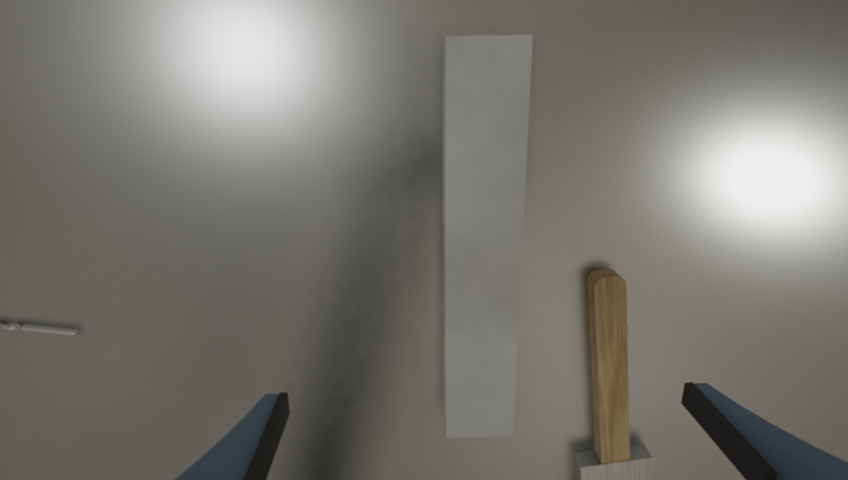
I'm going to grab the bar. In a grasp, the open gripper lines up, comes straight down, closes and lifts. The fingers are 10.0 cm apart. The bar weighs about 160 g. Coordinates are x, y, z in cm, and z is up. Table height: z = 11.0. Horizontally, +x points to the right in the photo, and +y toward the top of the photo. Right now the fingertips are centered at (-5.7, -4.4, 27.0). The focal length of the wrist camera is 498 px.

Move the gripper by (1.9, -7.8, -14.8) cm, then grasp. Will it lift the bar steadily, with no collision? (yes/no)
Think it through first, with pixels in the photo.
Open fingertips: (391, 359) and (561, 355)
Their height above the table: 1.1 cm
Way in: clear.
The fingers overlap it by 0.8 cm from their tips.
Width at the pads: 4.0 cm
Once gripped, the pads press on it head-on.
Weight: about 160 g
Center of mass: (481, 256), 6.2 cm horizontally from the middle of where it's gripped
The pads can hold that.
Answer: yes

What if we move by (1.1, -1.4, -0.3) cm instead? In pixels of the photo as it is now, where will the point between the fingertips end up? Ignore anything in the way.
(525, 433)

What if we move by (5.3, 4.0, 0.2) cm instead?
(723, 249)

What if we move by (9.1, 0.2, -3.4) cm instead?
(754, 324)

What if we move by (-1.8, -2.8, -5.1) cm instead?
(413, 379)

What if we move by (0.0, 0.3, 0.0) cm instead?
(487, 386)

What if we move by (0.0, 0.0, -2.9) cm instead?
(473, 339)

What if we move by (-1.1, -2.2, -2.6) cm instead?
(437, 406)

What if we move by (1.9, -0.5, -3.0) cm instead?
(531, 352)
